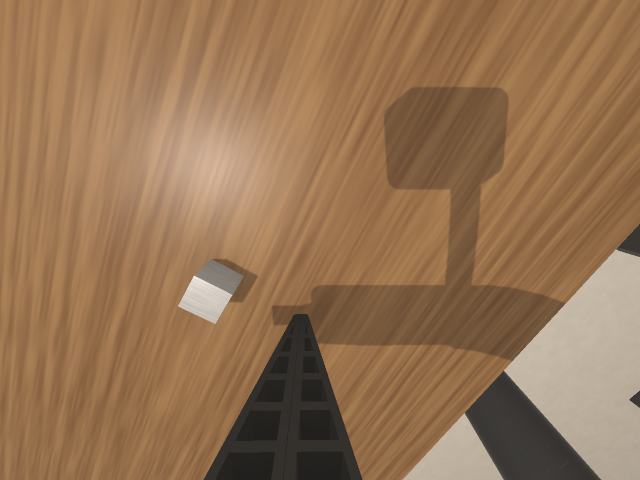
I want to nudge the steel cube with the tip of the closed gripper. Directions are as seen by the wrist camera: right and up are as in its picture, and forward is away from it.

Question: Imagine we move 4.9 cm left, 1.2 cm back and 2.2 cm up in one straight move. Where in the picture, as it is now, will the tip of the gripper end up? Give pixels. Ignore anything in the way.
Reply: [212, 291]

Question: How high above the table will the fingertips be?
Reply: 1.3 cm

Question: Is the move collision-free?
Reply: No.
